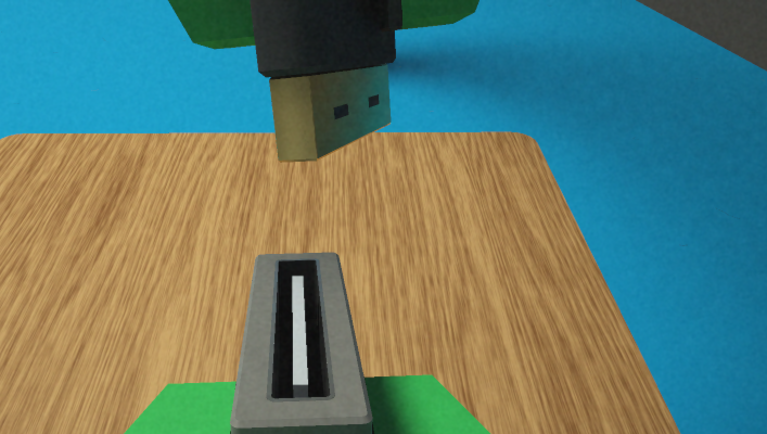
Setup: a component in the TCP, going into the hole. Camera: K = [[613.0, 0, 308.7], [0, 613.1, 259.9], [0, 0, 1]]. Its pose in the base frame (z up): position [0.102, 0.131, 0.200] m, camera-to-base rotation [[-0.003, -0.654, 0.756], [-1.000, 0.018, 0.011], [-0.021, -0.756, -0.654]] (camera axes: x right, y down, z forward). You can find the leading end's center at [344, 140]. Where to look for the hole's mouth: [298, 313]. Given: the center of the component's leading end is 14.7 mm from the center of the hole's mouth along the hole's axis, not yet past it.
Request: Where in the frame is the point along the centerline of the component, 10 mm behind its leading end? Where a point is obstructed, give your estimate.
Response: [337, 53]
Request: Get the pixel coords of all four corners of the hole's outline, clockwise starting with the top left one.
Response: [278, 261], [315, 260], [330, 397], [271, 399]
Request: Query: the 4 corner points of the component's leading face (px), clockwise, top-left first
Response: [278, 163], [362, 126], [391, 124], [317, 161]
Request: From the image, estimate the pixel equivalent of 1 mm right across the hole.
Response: 9.7
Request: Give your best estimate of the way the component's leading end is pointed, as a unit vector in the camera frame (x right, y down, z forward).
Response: [0.10, 0.95, 0.30]
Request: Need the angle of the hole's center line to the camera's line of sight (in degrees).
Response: 64
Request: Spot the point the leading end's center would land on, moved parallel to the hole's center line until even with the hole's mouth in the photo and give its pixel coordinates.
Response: [344, 254]
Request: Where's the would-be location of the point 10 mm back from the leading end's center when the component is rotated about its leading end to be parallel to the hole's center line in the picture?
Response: [344, 52]
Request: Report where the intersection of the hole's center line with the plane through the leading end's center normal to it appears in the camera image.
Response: [294, 173]
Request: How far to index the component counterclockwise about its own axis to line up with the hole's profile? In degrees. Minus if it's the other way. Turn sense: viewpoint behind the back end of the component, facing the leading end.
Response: 22
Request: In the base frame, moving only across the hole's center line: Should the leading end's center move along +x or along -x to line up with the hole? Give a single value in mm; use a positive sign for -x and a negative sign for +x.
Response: 16.1
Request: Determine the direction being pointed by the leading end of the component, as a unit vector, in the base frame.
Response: [-0.40, -0.08, -0.92]
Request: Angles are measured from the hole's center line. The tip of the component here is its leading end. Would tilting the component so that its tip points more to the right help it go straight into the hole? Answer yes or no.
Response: no
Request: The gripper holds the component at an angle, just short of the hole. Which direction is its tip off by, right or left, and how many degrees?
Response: Right, 5 degrees
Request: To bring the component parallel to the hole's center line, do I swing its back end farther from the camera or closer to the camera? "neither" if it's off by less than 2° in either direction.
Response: closer
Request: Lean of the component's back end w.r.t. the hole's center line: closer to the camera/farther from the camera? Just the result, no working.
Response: farther
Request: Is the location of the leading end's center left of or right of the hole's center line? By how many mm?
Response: 5.3 mm right
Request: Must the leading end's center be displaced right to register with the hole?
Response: no
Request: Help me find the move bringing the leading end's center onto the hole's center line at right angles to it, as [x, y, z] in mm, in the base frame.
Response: [-16.1, 5.6, 5.8]
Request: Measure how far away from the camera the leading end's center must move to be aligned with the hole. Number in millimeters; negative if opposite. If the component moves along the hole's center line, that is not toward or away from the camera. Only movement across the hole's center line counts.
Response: -17.2
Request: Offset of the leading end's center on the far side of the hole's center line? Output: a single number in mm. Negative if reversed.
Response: 17.2
